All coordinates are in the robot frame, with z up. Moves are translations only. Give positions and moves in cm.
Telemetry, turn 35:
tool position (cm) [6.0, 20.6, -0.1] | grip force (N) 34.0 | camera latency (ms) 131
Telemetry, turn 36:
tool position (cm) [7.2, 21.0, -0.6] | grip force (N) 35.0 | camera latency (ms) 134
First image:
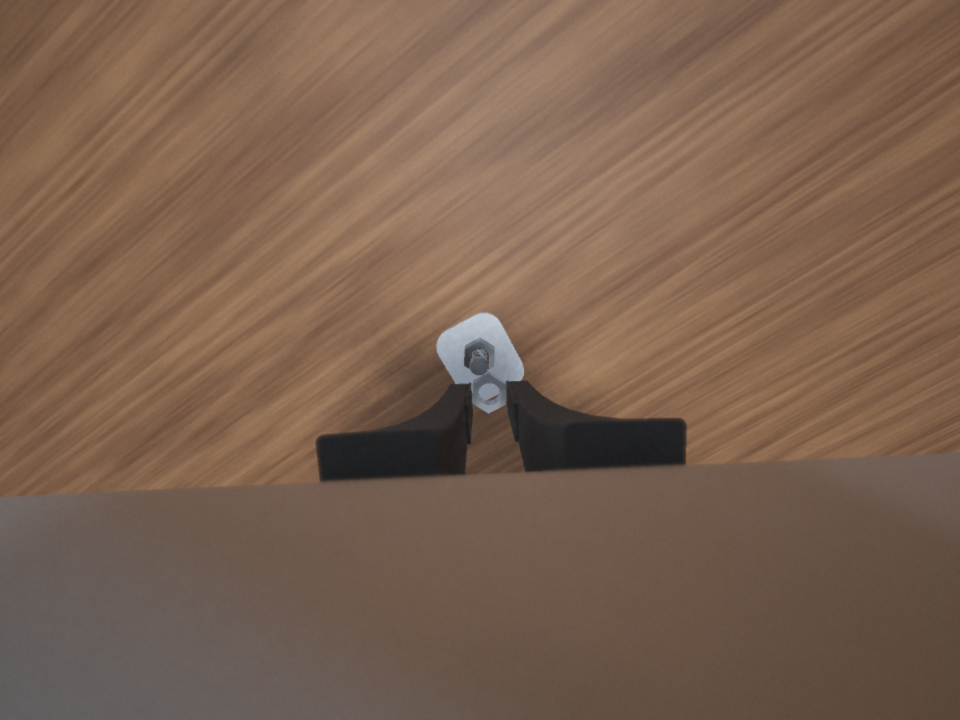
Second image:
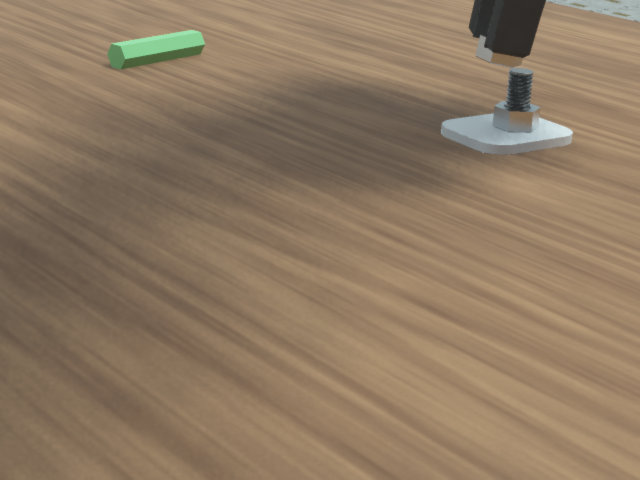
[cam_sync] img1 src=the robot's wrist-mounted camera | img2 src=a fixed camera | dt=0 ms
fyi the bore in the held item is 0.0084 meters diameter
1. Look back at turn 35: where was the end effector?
[6.0, 20.6, -0.1]

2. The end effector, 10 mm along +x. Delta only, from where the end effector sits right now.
[1.0, 0.0, 0.0]
